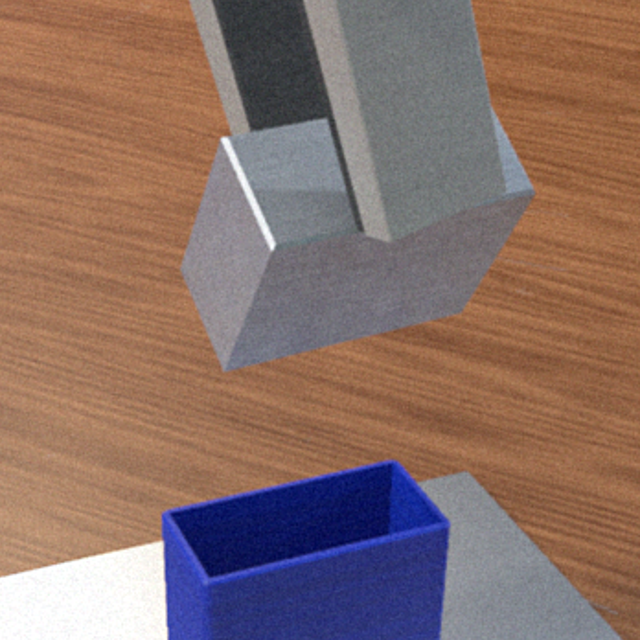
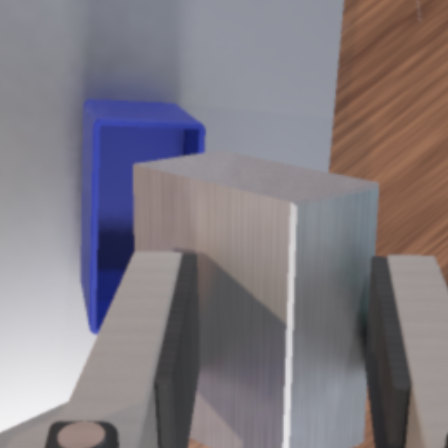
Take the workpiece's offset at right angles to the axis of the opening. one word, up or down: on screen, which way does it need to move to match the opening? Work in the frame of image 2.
down
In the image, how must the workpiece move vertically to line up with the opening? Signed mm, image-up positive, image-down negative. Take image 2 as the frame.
-1.8 mm
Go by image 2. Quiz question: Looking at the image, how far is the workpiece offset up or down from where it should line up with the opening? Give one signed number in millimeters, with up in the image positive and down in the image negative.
+1.8 mm
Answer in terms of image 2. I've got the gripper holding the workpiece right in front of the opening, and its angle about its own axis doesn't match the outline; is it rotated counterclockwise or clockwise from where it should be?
It's rotated 4° counterclockwise from where it should be.
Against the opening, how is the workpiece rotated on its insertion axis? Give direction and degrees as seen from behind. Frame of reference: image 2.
Anticlockwise 4°
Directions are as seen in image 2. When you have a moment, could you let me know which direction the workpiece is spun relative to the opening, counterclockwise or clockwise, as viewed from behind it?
Counterclockwise
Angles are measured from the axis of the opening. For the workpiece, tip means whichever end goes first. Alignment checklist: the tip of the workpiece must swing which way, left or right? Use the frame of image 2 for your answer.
right
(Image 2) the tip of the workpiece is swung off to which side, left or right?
left
